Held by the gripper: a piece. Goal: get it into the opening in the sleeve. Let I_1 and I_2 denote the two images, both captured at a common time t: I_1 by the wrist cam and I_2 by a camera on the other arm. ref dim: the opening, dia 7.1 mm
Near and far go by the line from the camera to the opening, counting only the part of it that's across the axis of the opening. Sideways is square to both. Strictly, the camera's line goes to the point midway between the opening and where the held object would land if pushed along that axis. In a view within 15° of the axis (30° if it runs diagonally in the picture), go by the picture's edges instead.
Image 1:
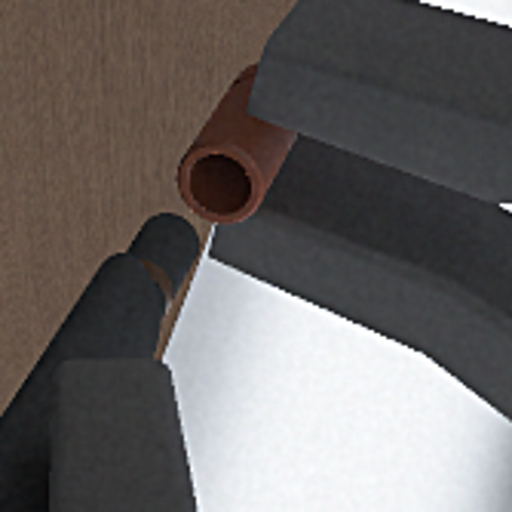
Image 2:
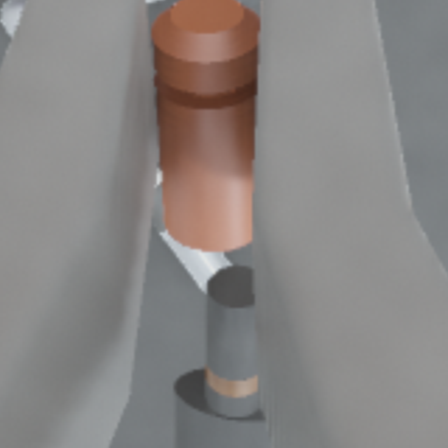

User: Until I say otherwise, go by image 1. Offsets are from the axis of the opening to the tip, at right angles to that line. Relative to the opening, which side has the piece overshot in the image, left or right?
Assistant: Left
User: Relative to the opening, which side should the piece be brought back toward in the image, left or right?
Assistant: Right
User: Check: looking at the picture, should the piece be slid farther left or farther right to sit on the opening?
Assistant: Farther right
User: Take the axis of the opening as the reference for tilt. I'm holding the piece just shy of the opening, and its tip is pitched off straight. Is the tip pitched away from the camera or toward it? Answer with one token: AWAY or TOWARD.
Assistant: AWAY
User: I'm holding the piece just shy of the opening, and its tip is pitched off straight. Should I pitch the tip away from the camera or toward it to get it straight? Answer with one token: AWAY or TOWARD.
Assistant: TOWARD
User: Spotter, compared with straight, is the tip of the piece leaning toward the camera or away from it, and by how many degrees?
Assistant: Away from the camera, 2°
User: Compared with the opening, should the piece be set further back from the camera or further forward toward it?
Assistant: Further forward
